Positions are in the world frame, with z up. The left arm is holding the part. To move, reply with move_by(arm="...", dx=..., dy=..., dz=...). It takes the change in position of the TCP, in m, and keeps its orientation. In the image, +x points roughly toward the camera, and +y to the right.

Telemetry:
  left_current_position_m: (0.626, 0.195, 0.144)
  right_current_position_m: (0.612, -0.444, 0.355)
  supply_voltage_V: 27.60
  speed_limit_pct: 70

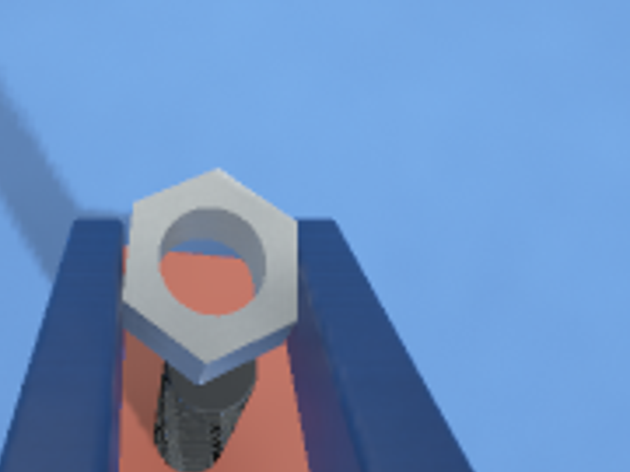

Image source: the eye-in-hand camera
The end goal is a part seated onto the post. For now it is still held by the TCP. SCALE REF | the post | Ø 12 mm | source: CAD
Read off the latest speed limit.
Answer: 70%
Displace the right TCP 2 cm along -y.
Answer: move_by(arm="right", dx=0.000, dy=-0.020, dz=0.000)
